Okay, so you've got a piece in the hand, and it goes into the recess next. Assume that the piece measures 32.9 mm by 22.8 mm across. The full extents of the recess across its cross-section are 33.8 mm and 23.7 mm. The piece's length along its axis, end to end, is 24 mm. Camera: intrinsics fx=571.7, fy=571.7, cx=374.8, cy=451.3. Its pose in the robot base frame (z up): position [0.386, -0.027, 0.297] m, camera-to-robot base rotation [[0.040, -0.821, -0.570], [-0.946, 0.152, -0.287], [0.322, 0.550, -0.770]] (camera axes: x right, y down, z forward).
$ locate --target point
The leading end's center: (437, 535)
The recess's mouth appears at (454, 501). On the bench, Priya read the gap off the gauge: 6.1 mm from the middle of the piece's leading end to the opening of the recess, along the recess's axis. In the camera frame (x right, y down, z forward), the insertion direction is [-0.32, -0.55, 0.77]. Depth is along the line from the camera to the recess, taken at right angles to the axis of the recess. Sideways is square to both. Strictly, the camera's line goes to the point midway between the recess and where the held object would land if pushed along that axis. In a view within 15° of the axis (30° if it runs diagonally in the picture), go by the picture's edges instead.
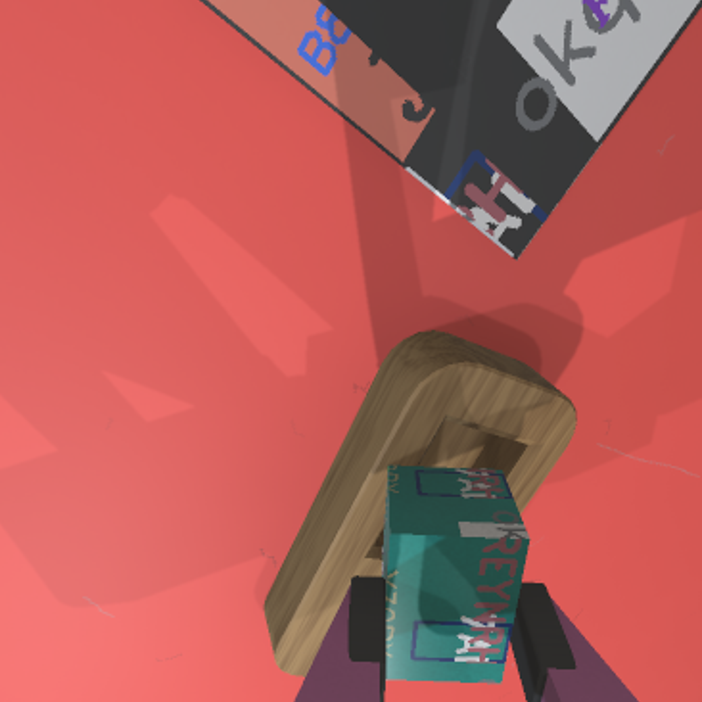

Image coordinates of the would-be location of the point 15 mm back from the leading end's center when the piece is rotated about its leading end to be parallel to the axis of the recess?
(469, 587)

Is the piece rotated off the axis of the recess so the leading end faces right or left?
right

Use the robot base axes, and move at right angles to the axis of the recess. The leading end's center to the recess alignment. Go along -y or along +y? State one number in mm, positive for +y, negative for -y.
-6.4

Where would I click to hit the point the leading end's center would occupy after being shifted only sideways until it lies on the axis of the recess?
(466, 519)

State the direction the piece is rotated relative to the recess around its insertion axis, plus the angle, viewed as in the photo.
counterclockwise, 23°

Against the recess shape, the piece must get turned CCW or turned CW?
CW

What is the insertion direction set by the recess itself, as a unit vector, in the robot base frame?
[0.00, 0.00, -1.00]

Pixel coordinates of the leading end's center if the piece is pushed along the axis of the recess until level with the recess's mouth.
(426, 517)

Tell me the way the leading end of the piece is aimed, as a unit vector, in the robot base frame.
[-0.14, -0.33, -0.93]

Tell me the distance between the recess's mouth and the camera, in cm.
12.8 cm

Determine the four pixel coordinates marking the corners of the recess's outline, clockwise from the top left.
(449, 425), (533, 449), (458, 563), (376, 551)

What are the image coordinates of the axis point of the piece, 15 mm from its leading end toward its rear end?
(444, 582)

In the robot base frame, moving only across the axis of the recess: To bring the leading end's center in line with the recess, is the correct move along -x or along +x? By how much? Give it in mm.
3.2 mm +x

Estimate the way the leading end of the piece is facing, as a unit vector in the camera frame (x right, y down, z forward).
[0.01, -0.45, 0.89]

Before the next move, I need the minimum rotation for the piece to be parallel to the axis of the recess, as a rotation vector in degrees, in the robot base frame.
[19, -8, 0]

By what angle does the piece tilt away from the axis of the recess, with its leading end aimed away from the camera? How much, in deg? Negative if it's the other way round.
17
